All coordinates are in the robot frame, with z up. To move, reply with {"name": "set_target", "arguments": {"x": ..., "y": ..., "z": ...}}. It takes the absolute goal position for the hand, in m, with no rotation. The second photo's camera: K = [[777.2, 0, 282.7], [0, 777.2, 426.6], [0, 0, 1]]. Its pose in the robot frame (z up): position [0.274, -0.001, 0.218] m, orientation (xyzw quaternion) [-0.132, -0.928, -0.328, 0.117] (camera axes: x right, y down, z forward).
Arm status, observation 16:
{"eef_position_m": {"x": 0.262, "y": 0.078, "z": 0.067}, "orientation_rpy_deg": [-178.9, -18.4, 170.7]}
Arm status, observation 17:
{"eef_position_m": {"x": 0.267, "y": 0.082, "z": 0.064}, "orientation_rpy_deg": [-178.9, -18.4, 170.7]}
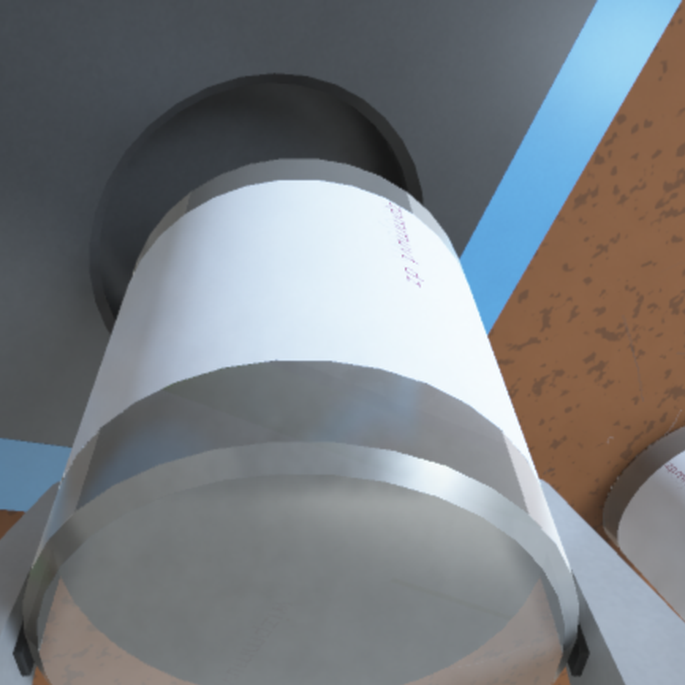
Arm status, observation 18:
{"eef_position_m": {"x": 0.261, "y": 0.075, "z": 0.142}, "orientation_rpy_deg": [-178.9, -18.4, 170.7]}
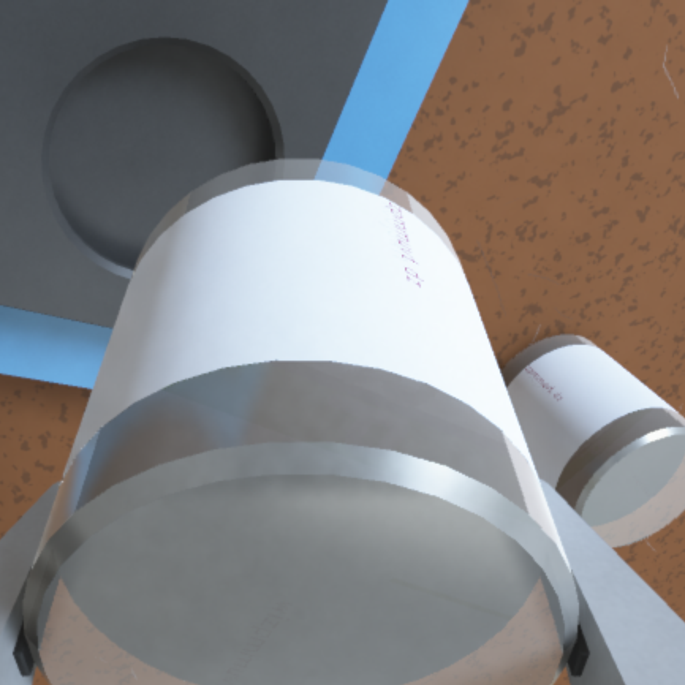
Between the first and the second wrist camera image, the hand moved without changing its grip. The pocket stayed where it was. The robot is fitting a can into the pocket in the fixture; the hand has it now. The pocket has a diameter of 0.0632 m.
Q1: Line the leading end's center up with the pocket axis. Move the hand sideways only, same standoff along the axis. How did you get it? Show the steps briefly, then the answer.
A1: Now at {"x": 0.261, "y": 0.075, "z": 0.142}
Move by {"x": 0.006, "y": 0.002, "z": 0.000}
x: 0.261 + 0.006 = 0.267
y: 0.075 + 0.002 = 0.077
z: 0.142 + 0.000 = 0.142
Answer: {"name": "set_target", "arguments": {"x": 0.267, "y": 0.077, "z": 0.142}}
